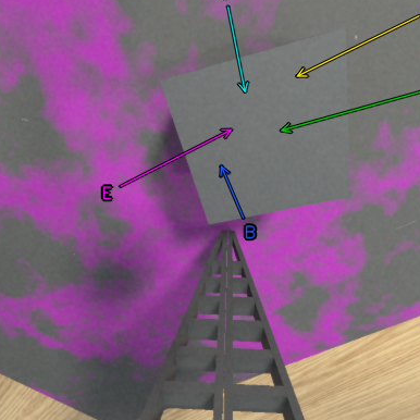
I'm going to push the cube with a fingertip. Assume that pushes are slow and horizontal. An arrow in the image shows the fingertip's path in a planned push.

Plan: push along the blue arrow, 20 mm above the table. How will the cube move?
It slides, and turns clockwise by about 20° (seen from above).
